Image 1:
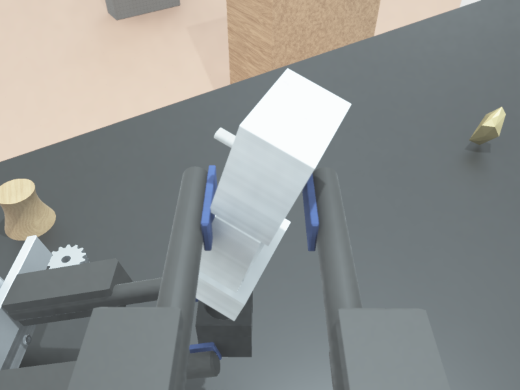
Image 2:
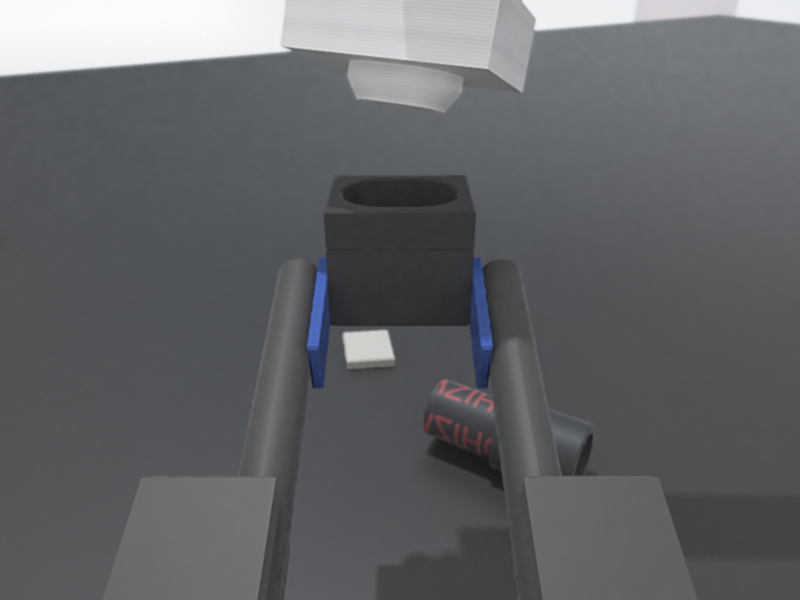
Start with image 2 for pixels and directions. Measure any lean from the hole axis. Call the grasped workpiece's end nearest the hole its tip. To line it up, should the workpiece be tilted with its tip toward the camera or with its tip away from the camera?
Tilt it 17° with its tip away from the camera.
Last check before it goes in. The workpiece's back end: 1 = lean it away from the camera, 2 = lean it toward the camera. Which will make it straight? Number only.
2
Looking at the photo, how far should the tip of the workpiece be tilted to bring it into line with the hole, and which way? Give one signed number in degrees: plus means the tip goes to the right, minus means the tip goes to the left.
9°
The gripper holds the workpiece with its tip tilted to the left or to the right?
The tip is tilted to the left.
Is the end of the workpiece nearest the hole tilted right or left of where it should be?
left
